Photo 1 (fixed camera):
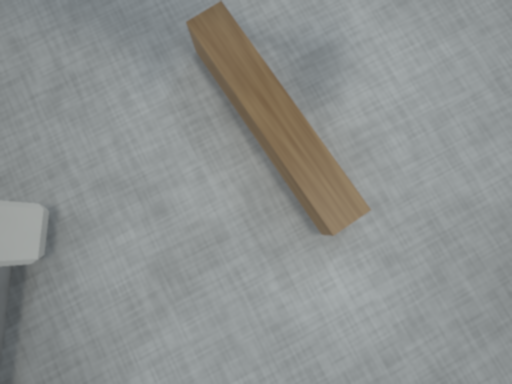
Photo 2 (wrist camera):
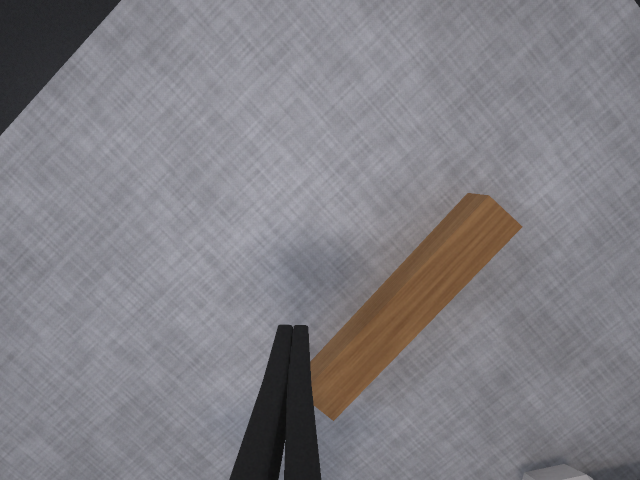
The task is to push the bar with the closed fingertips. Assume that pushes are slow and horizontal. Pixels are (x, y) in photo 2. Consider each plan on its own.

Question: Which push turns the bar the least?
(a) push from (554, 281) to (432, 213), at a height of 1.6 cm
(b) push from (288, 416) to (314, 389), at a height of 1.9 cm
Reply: (b)

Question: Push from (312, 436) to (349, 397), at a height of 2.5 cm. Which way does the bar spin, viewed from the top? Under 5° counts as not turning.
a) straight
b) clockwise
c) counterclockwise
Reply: a

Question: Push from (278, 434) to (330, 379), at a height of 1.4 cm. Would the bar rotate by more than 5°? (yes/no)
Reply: no

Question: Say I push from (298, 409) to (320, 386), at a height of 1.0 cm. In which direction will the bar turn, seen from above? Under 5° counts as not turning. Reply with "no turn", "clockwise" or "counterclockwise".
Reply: no turn

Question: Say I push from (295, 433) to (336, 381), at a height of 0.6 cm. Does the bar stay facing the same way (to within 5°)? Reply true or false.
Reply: true

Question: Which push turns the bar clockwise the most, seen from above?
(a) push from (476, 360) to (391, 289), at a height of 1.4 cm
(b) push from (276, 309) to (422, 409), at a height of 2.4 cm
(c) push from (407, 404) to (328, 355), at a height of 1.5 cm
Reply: (c)
